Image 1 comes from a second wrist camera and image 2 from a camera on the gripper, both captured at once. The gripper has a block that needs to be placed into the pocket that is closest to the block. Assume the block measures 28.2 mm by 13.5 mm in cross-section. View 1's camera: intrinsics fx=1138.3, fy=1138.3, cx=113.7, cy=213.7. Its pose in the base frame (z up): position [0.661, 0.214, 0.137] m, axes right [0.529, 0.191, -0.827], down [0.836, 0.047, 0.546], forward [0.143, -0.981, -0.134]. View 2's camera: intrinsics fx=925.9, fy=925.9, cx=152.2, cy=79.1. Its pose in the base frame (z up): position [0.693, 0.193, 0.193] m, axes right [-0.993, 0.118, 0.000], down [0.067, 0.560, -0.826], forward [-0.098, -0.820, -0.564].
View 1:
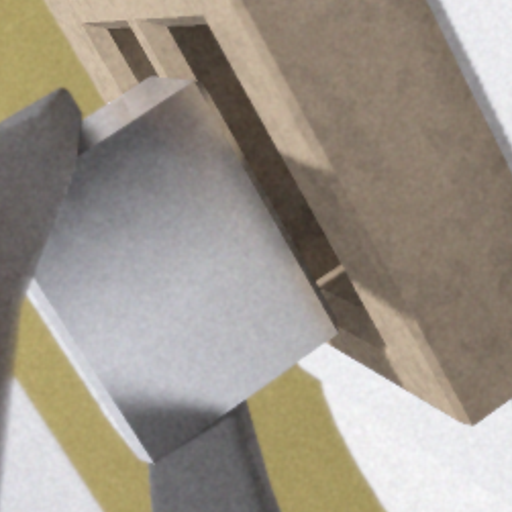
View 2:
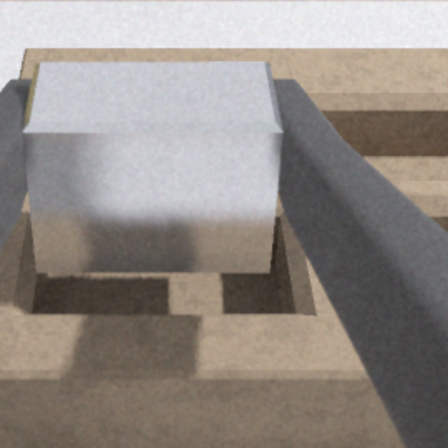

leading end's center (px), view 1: (249, 197)
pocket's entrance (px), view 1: (257, 179)
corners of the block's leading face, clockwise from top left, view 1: (164, 79), (202, 83), (337, 319), (288, 293)
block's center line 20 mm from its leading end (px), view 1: (79, 311)
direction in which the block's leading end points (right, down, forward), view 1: [0.82, -0.55, 0.13]
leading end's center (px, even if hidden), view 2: (153, 238)
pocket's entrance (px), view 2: (163, 251)
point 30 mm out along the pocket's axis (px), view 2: (165, 53)
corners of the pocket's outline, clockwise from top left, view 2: (44, 205), (281, 205), (297, 302), (30, 302)
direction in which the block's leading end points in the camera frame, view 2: [0.00, 0.83, 0.56]
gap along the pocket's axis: 1.3 mm
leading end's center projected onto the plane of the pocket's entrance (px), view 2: (153, 246)
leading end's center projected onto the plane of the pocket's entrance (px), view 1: (260, 189)

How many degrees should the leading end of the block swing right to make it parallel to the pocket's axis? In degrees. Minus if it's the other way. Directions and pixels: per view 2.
-0.2

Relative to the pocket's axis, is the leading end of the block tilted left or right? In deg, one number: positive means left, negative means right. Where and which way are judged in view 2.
-0.2

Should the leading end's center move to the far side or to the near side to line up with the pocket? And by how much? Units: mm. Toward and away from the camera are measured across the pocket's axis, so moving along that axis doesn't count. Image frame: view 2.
near side, 0.9 mm

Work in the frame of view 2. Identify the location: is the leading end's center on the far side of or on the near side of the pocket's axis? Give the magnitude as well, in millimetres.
far side, 0.9 mm

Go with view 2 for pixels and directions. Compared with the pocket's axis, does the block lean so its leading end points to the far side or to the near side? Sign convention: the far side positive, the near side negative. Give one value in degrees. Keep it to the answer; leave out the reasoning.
0.0

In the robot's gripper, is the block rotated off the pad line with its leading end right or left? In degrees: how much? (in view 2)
right, 0.2 degrees

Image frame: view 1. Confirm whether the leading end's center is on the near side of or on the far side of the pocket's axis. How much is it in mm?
far side, 1.2 mm
